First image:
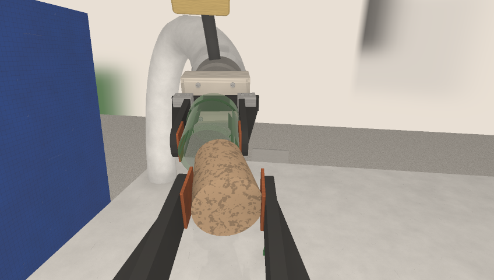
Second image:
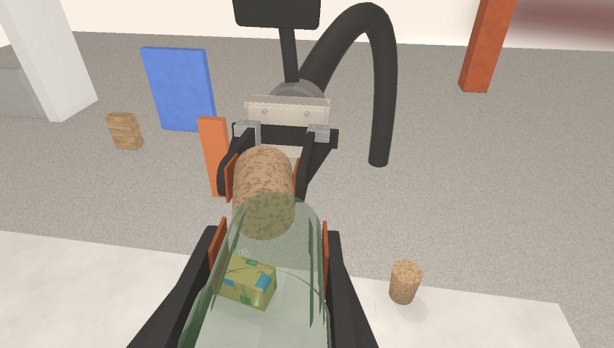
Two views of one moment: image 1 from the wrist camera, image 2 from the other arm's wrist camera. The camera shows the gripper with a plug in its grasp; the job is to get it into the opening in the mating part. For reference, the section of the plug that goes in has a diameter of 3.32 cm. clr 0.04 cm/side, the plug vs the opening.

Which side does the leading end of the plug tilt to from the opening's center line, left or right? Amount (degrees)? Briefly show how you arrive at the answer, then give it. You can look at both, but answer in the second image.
Leading end at (263, 215)
30 mm back along its center line: (263, 185)
If it were straight, that would be at (270, 186)
The difference has a component of 7.3 px left
At about 1.77 px/mm, that's 7.3 / 1.77 = 4.1 mm
Its tail end leans asin(4.1 / 30) = 8° that way, so its leading end points right
Final answer: Right, 8°
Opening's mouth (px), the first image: (209, 152)
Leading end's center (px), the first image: (218, 160)
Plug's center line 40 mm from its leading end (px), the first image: (226, 200)
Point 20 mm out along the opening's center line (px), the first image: (206, 169)
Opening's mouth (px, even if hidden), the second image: (276, 231)
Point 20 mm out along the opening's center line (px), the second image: (279, 208)
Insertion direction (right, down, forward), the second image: [-0.02, 0.43, -0.90]
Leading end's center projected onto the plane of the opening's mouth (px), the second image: (260, 229)
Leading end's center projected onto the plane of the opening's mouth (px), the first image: (219, 151)
